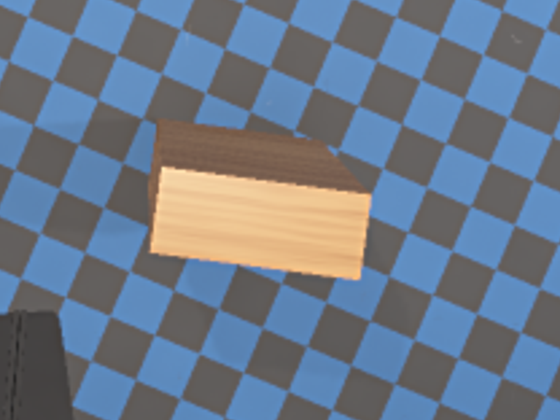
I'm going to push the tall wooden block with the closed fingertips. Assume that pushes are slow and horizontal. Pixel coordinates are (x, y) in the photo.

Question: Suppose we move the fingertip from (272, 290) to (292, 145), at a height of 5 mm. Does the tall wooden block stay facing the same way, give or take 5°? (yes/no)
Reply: no
